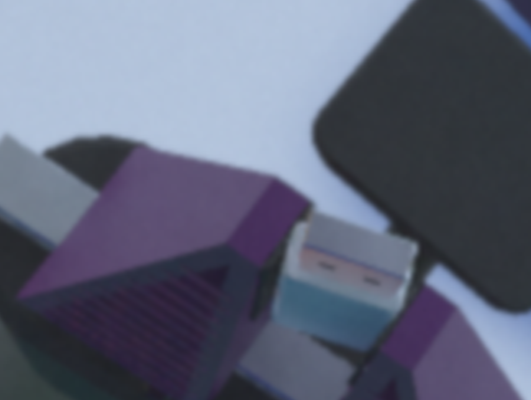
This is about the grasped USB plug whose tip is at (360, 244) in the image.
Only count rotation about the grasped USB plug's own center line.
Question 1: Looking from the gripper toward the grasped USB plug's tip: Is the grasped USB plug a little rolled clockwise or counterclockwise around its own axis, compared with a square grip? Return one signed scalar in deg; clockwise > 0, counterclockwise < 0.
18
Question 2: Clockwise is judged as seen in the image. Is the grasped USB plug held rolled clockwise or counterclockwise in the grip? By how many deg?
Counterclockwise, 18°
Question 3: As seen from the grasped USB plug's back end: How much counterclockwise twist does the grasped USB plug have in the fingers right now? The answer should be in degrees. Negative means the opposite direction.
-18
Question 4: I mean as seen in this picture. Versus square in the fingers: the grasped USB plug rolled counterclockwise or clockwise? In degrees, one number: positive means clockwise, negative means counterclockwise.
-18
